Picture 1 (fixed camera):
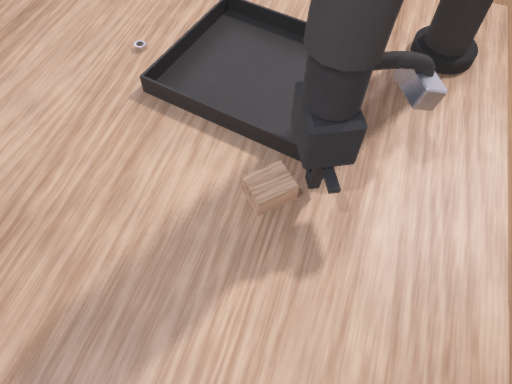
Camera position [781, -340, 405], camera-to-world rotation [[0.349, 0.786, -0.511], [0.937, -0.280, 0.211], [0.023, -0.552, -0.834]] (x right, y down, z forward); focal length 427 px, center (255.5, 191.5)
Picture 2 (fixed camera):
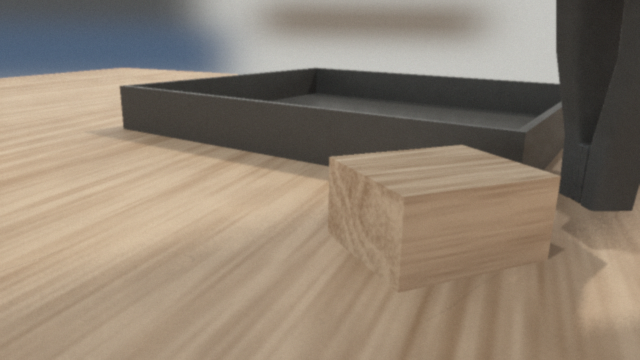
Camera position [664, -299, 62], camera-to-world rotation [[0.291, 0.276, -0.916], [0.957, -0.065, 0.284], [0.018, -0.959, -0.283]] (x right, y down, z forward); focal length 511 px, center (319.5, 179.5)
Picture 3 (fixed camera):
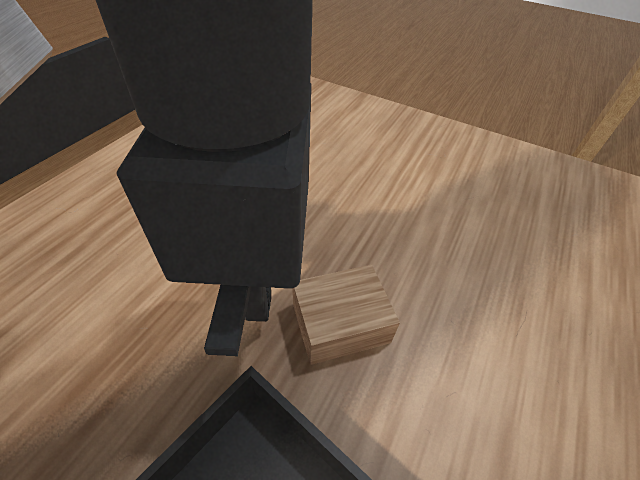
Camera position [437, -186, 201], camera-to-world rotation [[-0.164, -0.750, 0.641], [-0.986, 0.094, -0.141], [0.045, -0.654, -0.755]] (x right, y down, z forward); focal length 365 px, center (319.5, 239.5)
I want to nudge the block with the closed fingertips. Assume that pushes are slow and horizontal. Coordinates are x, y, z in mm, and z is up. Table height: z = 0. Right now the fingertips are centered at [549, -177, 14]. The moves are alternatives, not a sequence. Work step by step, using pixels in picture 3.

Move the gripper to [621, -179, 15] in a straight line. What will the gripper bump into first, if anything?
Path of the gripper's tip: [258, 307] to [256, 217]
Height above the table: 14 mm to 15 mm
Nothing is in the way.
Answer: Nothing

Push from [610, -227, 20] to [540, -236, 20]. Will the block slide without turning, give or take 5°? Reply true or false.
Center of mass: [342, 312]
Path: [325, 218] to [361, 302]
Looking along the push, its line passes 11 mm left of the center of mass.
Pushing on the left turns it clockwise.
Answer: false
